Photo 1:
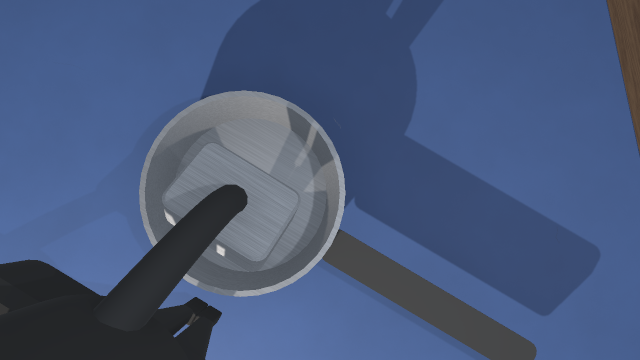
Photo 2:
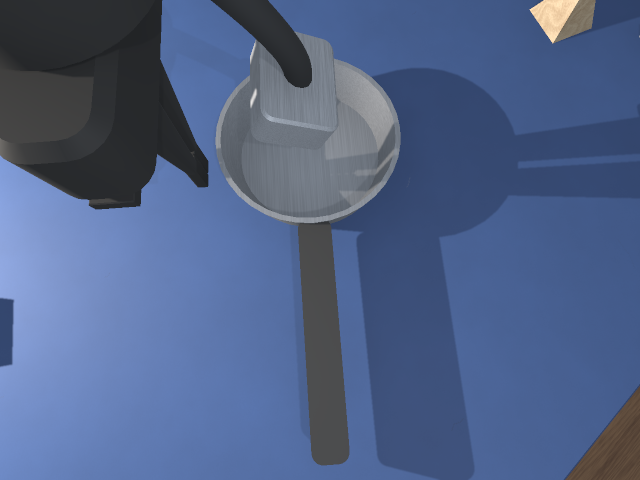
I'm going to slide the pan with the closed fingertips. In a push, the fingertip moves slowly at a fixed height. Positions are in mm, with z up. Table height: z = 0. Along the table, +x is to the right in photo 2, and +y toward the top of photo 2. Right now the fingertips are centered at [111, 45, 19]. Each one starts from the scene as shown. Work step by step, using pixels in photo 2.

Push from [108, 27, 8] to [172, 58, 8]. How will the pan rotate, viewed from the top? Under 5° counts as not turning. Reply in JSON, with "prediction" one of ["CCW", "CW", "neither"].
Center of mass: [310, 167]
Path: [201, 203] to [289, 163]
Looking along the push, its line passes 12 mm left of the center of mass.
Pushing on the left turns it clockwise.
Answer: {"prediction": "CW"}

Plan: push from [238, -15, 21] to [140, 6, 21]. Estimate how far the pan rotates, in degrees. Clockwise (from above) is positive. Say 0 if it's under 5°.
Center of mass: [310, 167]
Path: [383, 254] to [240, 225]
Looking along the push, its line passes 56 mm left of the center of mass.
Pushing on the left turns it clockwise.
Answer: 48
